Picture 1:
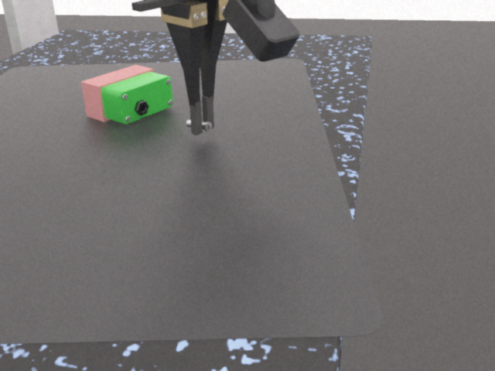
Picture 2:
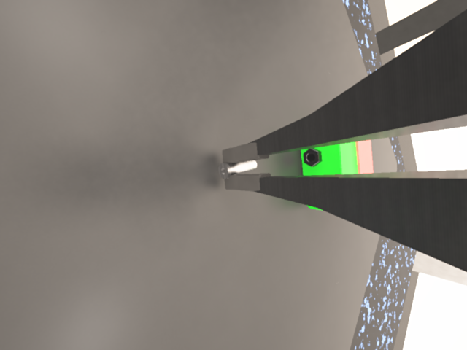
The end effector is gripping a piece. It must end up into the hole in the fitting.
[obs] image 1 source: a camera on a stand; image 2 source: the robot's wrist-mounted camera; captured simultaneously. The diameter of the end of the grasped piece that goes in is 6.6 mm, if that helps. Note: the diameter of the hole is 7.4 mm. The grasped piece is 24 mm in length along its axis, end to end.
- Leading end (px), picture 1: (188, 123)
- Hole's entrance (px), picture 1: (143, 108)
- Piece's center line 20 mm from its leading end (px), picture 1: (205, 126)
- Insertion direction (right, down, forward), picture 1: [-0.77, -0.27, 0.57]
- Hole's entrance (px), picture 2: (310, 157)
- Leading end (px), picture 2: (252, 164)
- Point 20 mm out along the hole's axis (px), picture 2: (295, 159)
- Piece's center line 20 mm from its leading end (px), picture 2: (229, 169)
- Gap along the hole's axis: 62.0 mm
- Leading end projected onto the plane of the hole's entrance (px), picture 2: (308, 158)
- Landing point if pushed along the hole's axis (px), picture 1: (143, 110)
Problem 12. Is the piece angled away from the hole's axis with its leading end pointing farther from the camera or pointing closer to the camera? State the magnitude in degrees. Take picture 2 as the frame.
Farther, 4°
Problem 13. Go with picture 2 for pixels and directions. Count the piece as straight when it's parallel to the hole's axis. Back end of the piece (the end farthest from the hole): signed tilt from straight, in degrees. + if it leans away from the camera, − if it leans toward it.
-4°
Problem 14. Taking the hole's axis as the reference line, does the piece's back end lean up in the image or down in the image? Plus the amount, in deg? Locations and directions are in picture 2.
Down, 4°
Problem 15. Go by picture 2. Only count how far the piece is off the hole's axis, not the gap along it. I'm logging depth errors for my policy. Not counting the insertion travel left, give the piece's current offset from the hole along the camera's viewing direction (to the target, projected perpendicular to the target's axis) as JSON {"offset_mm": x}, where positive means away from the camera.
{"offset_mm": 2.1}
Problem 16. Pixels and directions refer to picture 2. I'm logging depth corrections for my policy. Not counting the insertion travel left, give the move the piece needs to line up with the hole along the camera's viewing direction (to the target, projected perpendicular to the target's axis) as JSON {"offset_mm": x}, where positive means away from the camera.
{"offset_mm": -2.1}
